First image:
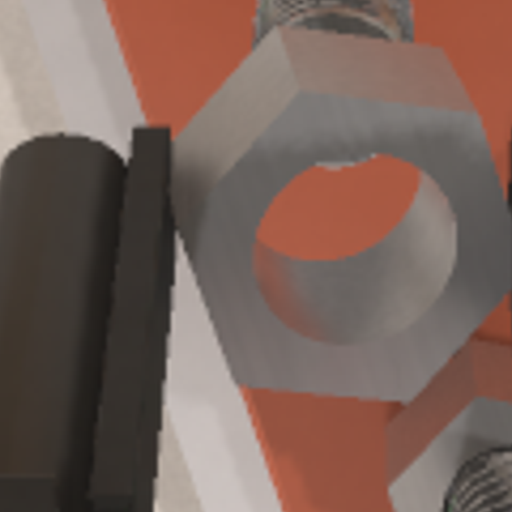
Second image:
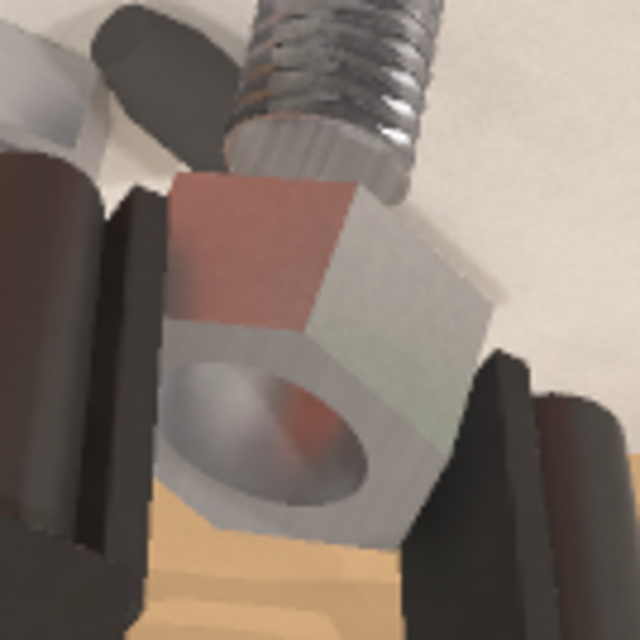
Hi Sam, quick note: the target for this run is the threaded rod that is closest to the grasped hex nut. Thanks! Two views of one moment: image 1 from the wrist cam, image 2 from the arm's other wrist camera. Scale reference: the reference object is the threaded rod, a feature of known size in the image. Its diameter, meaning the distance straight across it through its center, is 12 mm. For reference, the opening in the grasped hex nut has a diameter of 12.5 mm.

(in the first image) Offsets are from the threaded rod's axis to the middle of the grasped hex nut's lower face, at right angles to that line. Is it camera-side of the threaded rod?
No.
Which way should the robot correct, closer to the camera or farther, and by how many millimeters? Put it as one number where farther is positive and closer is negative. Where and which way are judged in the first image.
-2.5 mm
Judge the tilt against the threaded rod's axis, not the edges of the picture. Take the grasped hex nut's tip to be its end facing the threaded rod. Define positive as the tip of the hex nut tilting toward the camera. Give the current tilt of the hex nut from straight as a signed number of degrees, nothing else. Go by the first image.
4
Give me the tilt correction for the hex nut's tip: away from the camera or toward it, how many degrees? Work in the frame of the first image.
Away from the camera, 4°
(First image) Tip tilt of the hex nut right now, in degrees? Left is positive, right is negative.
+10°
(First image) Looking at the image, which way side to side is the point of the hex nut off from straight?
Left
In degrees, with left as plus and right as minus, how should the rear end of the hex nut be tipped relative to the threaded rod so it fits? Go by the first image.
+10°
